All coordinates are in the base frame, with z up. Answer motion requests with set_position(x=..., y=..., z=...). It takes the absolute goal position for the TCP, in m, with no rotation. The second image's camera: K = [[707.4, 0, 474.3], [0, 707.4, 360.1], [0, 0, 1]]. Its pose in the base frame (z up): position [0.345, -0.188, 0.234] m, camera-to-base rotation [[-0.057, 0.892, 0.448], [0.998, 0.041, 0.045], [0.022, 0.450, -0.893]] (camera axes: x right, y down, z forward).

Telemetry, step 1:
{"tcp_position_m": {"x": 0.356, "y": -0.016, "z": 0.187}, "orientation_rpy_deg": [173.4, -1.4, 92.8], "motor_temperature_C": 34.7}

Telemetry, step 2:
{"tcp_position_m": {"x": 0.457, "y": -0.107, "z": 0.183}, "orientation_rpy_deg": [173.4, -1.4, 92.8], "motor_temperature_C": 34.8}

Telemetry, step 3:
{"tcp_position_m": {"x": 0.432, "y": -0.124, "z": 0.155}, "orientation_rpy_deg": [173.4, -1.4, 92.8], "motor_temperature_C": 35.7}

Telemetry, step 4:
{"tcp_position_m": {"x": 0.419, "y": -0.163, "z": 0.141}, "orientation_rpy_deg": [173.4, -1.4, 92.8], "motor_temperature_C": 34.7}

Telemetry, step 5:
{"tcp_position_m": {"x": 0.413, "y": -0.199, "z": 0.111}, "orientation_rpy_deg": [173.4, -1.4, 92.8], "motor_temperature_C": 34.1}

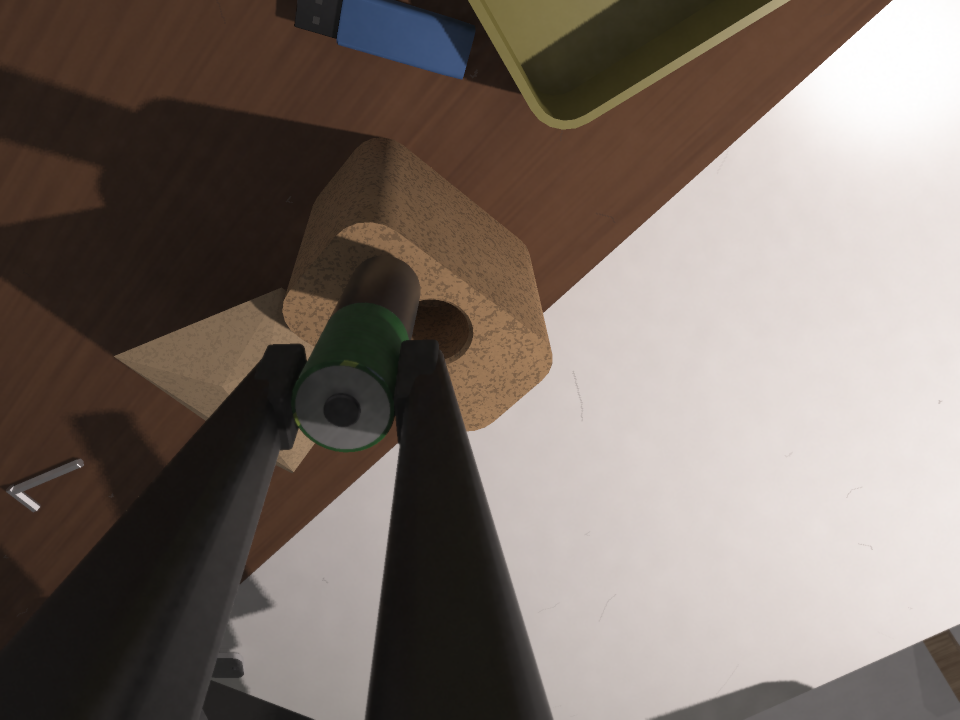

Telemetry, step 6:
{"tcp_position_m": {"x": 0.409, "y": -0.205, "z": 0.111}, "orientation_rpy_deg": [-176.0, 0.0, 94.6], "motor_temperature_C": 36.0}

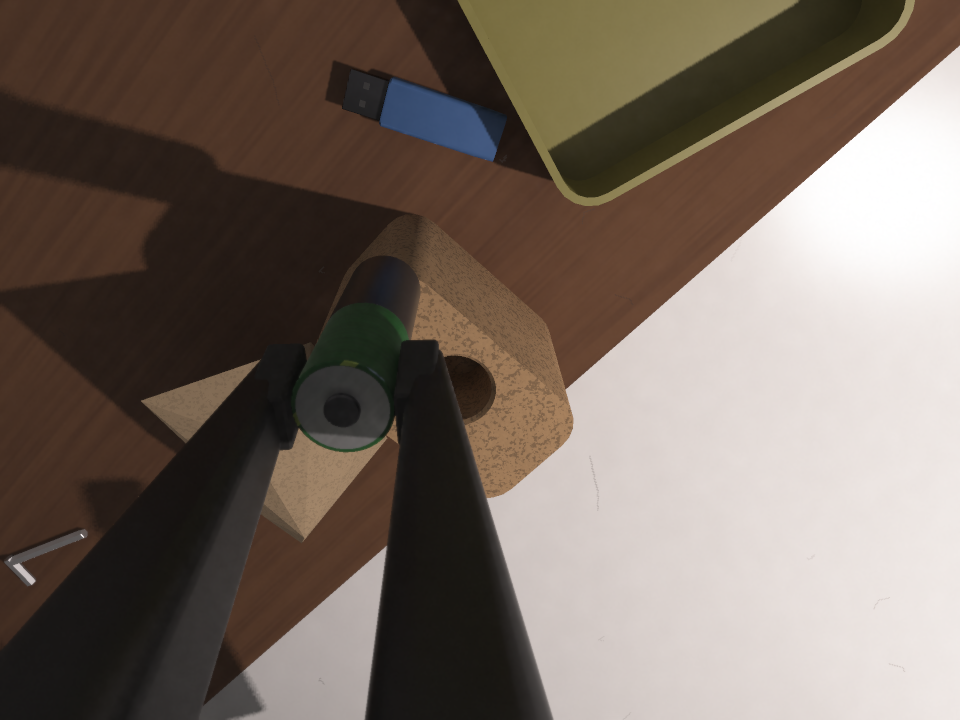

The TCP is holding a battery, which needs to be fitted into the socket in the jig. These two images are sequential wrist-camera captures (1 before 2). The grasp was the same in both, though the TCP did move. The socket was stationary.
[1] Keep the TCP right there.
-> set_position(x=0.409, y=-0.205, z=0.111)
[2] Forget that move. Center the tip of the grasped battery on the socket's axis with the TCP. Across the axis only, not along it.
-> set_position(x=0.440, y=-0.186, z=0.111)
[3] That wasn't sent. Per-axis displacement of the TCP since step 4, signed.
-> {"x": -0.010, "y": -0.042, "z": -0.030}
